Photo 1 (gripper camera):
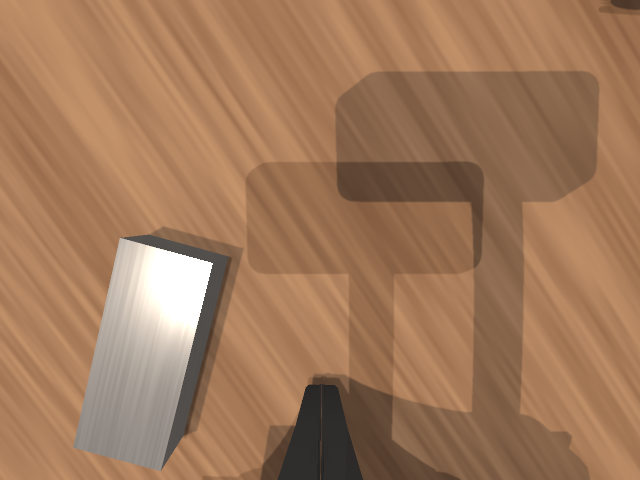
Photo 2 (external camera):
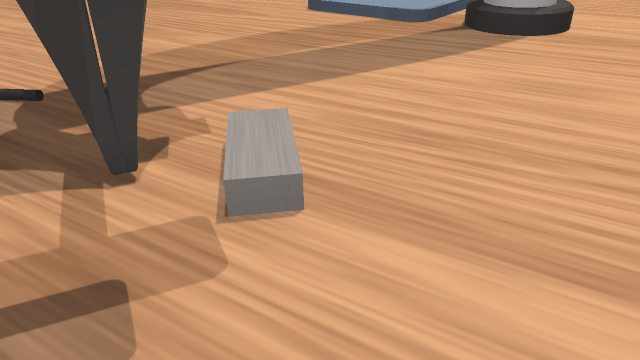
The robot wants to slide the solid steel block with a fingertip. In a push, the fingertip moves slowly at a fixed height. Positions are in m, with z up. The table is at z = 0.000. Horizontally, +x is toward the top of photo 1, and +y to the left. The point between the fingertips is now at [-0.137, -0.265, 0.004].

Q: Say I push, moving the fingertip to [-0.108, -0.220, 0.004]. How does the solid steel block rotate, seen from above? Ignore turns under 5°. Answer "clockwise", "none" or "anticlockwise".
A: anticlockwise

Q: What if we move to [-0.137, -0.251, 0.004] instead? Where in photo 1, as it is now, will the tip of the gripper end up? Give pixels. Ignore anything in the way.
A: [276, 388]
